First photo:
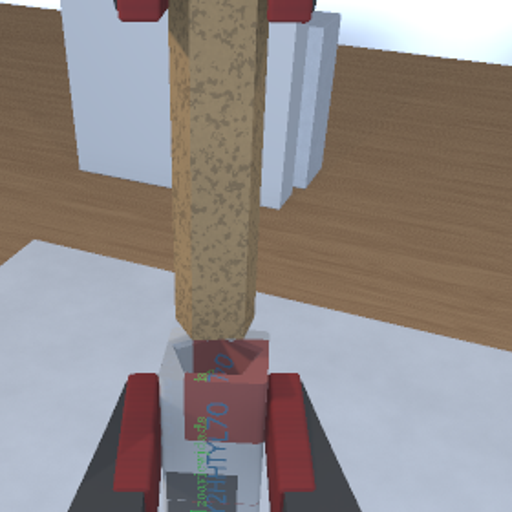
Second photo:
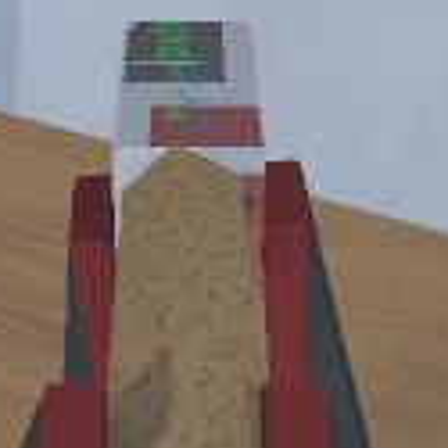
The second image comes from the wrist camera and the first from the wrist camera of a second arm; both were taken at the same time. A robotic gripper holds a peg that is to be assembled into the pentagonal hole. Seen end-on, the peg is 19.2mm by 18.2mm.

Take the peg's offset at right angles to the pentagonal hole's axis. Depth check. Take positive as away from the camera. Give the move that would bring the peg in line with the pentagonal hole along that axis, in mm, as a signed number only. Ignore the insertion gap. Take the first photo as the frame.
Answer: -5.7

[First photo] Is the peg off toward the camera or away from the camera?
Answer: away from the camera

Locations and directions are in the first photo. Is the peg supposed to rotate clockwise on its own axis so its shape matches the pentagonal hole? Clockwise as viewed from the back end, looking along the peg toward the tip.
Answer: yes
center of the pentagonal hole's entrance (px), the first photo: [216, 353]
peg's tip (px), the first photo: [215, 323]
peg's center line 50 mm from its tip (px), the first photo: [218, 91]
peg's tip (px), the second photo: [184, 202]
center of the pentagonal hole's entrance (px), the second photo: [188, 221]
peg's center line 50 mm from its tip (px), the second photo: [185, 375]
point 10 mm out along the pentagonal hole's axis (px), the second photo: [189, 250]
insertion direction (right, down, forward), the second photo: [0.00, -0.65, 0.76]
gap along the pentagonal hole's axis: 5.0 mm
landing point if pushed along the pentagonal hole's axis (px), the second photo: [184, 188]
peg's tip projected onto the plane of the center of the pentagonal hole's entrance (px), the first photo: [215, 342]

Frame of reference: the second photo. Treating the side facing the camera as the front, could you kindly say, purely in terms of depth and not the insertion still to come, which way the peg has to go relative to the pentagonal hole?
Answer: Toward the back
